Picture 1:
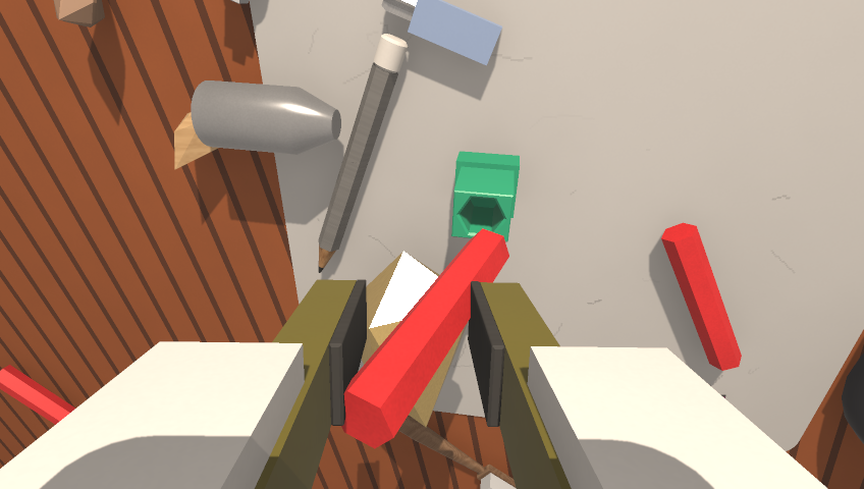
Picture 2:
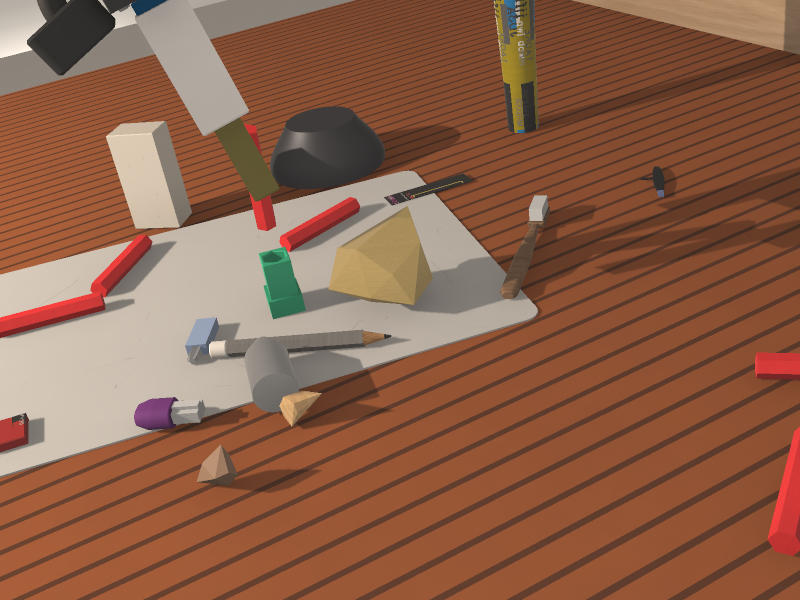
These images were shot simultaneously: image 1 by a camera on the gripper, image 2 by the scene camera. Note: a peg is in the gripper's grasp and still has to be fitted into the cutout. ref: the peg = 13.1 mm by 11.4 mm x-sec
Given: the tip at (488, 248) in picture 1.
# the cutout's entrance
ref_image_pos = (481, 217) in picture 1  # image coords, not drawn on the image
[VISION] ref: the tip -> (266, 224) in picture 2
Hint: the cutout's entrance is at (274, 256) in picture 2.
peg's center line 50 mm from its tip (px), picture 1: (412, 352)
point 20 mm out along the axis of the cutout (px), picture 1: (477, 245)
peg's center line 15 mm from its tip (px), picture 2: (262, 205)
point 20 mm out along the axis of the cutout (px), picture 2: (267, 227)
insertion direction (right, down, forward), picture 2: [0.14, 0.85, 0.51]
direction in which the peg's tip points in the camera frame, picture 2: [0.06, 0.68, 0.73]
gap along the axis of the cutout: 20.8 mm
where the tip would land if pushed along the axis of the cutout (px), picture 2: (273, 253)
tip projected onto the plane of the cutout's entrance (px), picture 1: (491, 218)

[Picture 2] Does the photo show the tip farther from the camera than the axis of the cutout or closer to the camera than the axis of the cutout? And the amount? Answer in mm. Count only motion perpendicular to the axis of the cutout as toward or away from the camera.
farther, 3.4 mm

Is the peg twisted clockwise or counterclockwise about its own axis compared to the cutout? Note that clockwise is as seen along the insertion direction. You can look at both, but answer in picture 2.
clockwise

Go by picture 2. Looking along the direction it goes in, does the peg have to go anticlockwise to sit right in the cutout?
Yes

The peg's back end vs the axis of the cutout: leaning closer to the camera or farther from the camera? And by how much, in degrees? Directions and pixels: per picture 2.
closer, 16°

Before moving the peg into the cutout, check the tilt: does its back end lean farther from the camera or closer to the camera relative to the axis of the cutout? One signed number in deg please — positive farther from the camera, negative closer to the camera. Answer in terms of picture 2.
-16

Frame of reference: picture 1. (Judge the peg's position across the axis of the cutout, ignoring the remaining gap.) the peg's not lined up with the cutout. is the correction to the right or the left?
to the left

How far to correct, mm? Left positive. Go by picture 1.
3.4 mm
